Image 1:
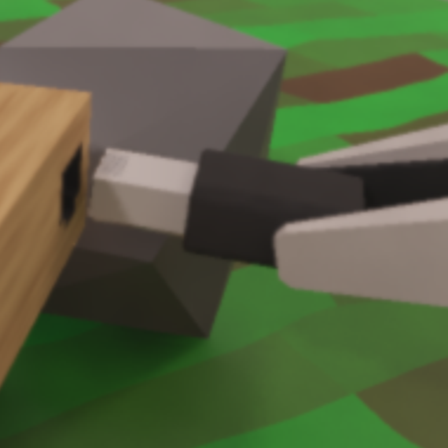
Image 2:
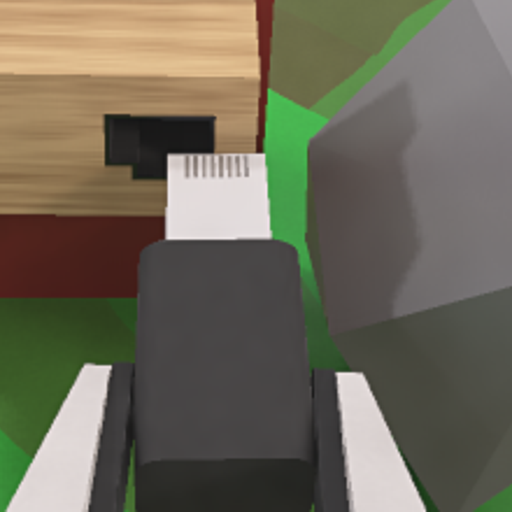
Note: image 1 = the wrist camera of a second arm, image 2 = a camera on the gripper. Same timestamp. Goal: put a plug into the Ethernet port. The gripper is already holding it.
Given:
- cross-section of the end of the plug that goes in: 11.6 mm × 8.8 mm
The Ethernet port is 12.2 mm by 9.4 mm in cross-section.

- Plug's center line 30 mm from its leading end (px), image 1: (288, 215)
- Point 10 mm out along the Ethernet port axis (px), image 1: (137, 191)
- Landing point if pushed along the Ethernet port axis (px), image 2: (215, 156)
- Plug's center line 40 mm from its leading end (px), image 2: (224, 487)
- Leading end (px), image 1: (97, 181)
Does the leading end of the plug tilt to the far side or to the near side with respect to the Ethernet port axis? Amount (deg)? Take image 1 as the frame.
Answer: Near side, 2°
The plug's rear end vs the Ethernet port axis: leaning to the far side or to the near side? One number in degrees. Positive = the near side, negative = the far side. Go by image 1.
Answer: -2
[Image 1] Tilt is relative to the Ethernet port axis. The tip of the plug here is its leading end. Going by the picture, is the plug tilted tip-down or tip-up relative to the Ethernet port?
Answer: tip-up
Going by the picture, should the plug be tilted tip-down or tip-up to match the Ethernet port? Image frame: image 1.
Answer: tip-down
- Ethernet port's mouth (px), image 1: (71, 182)
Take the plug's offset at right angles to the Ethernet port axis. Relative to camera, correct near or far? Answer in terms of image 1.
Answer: Near
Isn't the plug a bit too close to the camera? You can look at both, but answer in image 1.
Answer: No
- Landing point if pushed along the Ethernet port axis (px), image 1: (81, 179)
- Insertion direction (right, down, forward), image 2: [-0.02, -0.54, 0.84]
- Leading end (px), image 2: (216, 172)
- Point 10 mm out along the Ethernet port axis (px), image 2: (157, 200)
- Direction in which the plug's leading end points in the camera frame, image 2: [-0.03, -0.58, 0.81]
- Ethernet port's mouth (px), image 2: (159, 141)
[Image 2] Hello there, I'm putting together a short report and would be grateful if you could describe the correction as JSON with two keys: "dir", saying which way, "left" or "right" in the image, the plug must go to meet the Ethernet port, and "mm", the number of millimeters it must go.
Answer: {"dir": "left", "mm": 6.9}
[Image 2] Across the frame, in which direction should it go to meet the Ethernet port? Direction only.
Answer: left
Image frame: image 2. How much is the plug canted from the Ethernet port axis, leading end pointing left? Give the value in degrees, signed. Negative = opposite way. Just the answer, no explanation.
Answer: 1
